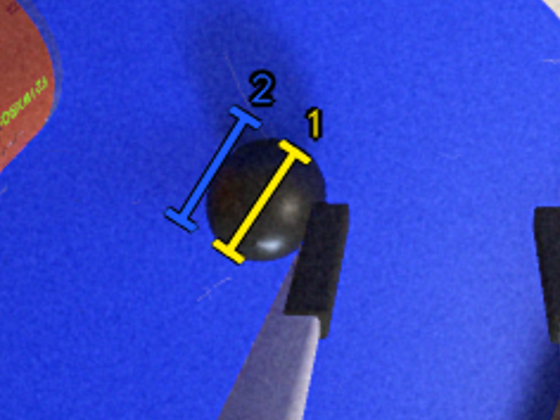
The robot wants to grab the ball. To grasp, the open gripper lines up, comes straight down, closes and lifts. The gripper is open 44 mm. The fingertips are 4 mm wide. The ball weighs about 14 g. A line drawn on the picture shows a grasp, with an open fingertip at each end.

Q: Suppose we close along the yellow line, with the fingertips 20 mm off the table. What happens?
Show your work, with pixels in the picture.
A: Open fingertips: [228, 251] and [294, 152]
Way in: clear.
The fingers overlap it by 16 mm from their tips.
Width at the pads: 34 mm
Once gripped, the pads press on it about 10° from head-on.
Weight: about 14 g
Center of mass: [267, 198], 2 mm horizontally from the middle of where it's gripped
The pads can hold that.
Answer: It's held firmly, and lifts cleanly.
